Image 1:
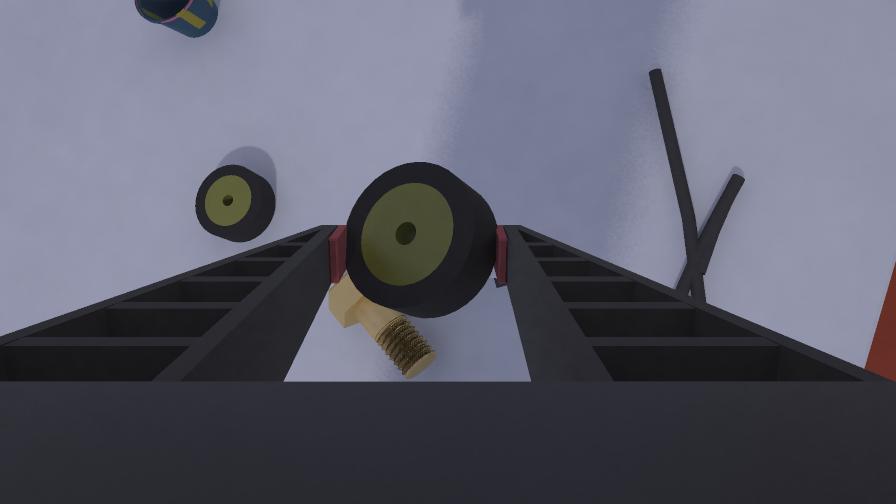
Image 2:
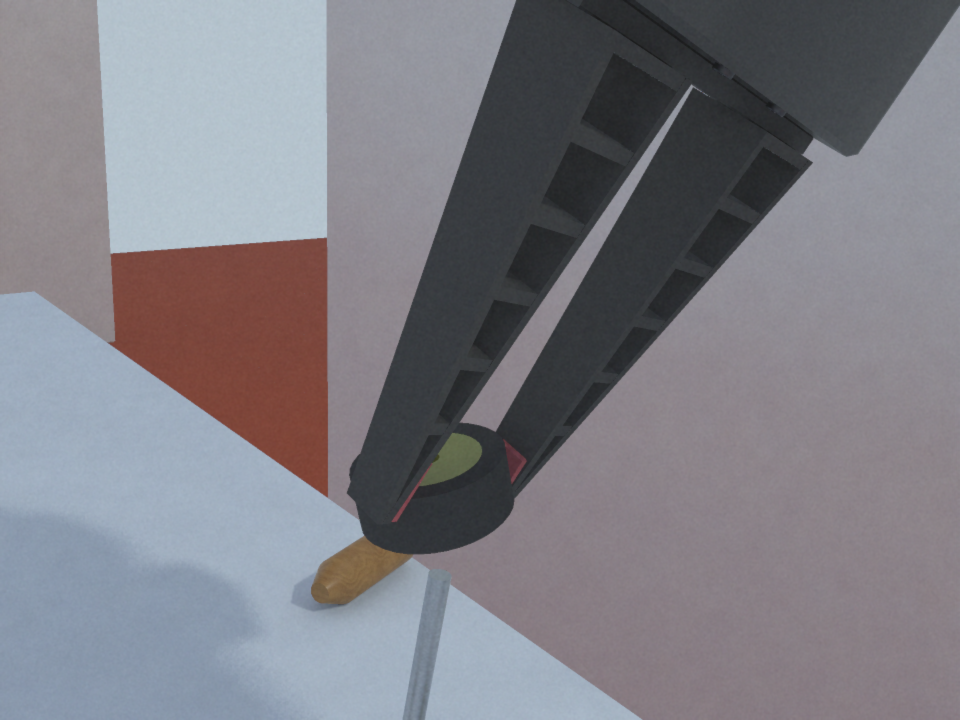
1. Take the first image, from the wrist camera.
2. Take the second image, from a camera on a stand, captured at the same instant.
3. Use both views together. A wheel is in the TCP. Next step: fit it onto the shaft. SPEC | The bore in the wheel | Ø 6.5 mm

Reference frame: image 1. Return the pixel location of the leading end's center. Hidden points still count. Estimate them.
(434, 248)
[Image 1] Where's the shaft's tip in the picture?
(446, 264)
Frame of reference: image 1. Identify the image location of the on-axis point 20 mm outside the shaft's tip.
(431, 262)
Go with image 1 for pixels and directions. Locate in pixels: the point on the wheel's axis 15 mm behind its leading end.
(408, 234)
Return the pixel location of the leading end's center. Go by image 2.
(438, 513)
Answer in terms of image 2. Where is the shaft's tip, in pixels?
(440, 574)
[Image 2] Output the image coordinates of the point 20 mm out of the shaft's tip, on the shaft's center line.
(452, 507)
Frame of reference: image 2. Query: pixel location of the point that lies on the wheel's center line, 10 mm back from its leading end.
(431, 480)
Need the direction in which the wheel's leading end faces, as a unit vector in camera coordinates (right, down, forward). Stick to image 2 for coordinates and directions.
[0.16, 0.91, 0.38]
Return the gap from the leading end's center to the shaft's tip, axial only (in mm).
16.6 mm
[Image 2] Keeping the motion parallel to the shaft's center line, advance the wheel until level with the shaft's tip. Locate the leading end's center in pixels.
(428, 568)
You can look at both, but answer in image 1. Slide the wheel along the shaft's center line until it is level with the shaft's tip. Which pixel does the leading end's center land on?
(447, 251)
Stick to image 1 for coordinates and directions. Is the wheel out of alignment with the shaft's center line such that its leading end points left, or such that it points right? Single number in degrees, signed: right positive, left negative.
15
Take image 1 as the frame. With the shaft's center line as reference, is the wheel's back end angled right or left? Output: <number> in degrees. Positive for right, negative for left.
-15
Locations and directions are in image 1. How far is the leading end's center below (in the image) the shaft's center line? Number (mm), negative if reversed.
-4.2
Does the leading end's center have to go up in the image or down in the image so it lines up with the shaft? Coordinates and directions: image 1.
down
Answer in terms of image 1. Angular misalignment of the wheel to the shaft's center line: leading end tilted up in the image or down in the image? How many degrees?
down, 12°
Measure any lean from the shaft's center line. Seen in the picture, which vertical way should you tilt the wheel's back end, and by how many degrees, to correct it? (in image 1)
Down, 12°
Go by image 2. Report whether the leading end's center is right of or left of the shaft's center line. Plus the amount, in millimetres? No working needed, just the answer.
left, 3.4 mm
